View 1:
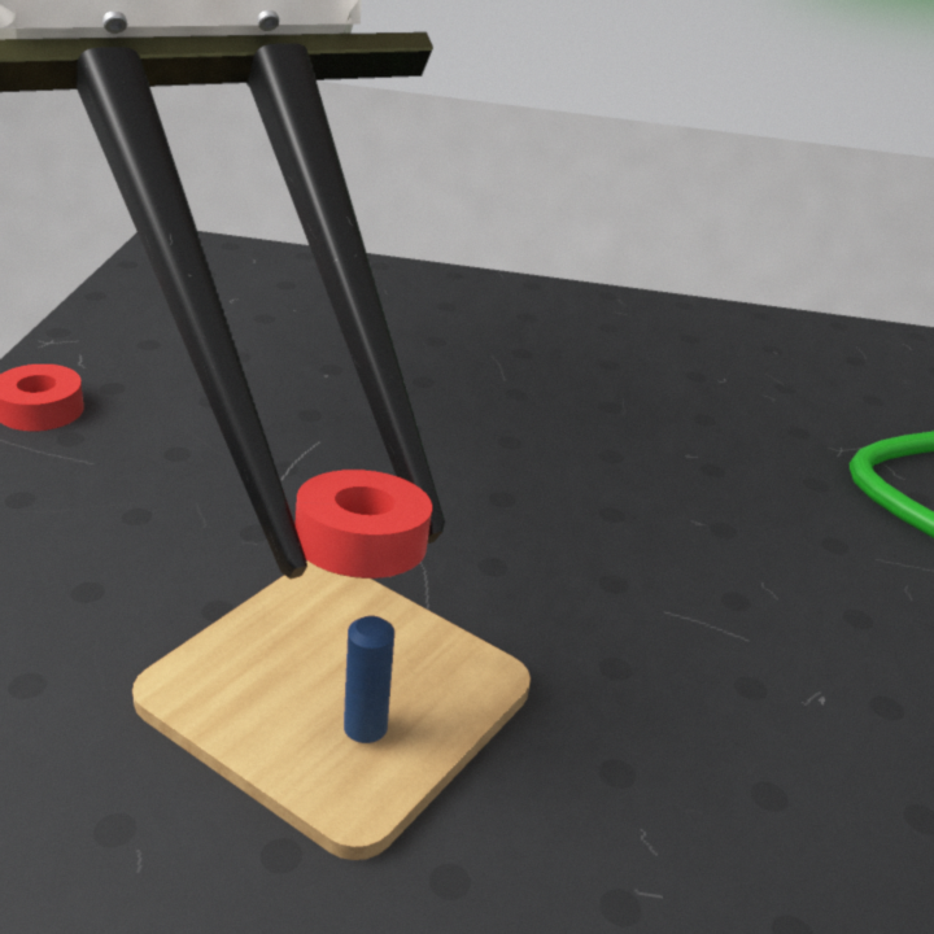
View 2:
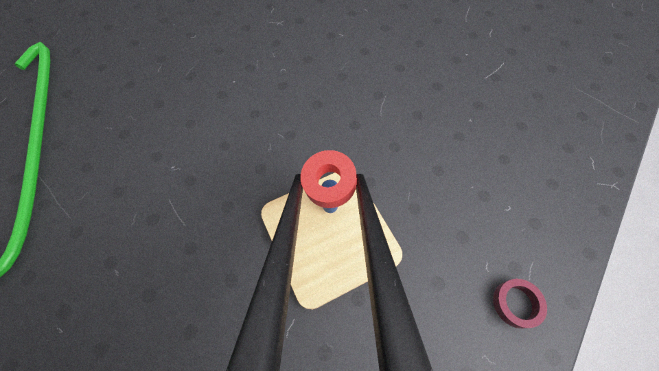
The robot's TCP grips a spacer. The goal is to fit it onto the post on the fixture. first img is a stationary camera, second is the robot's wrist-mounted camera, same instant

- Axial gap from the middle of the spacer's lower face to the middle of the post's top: 16 mm
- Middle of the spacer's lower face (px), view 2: (330, 183)
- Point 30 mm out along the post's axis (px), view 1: (379, 501)
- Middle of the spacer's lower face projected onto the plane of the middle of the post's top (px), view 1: (357, 607)
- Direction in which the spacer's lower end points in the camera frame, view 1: [-0.13, 0.89, 0.43]
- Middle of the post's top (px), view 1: (371, 626)
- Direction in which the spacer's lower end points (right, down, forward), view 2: [0.11, 0.35, 0.93]
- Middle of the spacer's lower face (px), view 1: (360, 543)

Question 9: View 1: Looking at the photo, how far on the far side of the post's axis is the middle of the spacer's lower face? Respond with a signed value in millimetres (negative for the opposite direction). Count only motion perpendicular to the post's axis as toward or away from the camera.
5

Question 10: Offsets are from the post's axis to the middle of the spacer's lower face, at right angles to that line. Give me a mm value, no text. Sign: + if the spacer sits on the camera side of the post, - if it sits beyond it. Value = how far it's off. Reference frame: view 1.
-5
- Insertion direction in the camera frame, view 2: [0.01, 0.44, 0.90]
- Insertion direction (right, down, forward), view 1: [-0.09, 0.83, 0.55]
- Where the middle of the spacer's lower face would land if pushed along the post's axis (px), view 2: (330, 196)

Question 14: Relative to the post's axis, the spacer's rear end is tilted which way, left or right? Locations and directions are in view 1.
Right

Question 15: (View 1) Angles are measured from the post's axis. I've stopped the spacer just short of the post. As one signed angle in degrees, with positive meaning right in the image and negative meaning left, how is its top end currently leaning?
2.6°
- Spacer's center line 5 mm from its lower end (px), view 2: (329, 179)

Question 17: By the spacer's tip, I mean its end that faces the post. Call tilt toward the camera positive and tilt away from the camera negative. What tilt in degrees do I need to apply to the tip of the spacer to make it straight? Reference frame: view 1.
-7.1°

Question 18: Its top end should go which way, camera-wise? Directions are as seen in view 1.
Toward the camera.
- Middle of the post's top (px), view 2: (329, 185)
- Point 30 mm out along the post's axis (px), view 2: (329, 157)
